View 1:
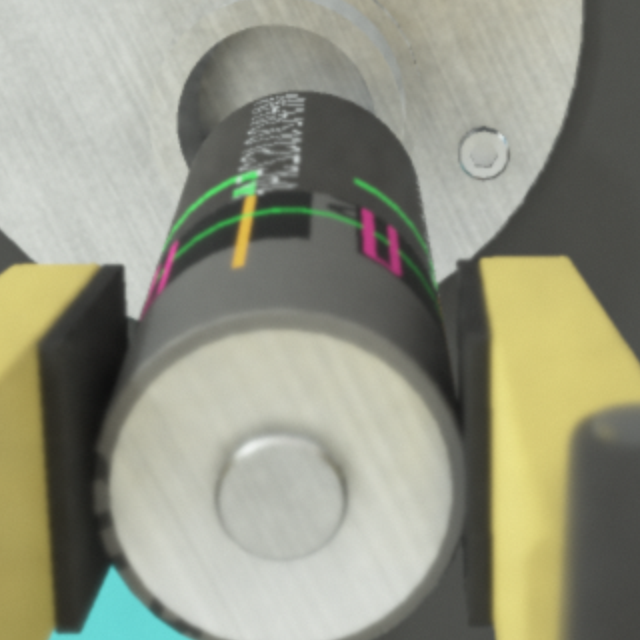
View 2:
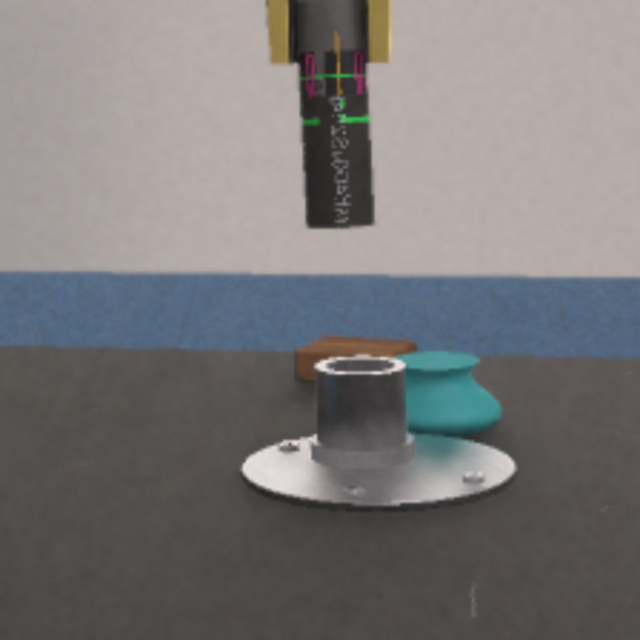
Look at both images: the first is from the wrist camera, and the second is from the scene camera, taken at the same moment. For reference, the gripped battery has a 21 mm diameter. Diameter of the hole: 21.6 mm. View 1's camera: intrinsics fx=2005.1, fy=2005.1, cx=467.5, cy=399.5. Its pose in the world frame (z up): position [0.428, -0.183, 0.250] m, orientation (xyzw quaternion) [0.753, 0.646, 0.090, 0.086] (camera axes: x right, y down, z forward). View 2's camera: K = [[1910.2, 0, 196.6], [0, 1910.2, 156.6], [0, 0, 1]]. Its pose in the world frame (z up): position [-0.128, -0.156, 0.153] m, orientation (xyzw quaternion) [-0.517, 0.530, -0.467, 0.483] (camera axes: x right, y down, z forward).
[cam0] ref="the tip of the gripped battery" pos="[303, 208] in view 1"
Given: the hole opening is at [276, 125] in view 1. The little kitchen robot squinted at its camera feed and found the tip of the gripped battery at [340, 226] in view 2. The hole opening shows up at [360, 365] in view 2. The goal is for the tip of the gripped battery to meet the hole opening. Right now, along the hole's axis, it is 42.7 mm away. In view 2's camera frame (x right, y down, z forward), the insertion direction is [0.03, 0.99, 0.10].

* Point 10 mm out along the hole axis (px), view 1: [270, 136]
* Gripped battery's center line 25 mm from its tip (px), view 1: [297, 281]
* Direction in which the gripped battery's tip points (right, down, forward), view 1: [-0.06, -0.32, 0.95]
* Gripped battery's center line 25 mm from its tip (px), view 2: [336, 145]
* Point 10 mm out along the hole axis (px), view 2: [359, 333]
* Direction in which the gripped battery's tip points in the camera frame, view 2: [0.05, 1.00, 0.02]
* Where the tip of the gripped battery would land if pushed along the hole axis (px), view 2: [343, 363]
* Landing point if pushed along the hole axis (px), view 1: [325, 148]

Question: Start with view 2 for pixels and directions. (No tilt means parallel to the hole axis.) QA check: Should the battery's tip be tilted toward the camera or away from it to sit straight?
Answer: The tip should be tilted 4° away from the camera.

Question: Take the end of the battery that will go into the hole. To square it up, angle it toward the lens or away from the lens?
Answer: Away from the lens

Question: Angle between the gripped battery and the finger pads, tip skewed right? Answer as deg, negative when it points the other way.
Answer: 2

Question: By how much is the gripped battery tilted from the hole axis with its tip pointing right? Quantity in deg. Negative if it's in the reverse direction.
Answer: 2

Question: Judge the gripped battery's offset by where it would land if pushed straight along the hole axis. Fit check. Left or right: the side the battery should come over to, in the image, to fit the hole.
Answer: Right

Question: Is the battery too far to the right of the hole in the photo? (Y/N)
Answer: N

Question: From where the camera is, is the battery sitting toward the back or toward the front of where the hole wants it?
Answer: back

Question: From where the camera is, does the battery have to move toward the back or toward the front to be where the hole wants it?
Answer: front

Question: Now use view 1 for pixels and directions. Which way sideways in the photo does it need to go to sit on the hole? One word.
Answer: left

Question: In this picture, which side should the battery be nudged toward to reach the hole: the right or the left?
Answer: It should be nudged toward the left.
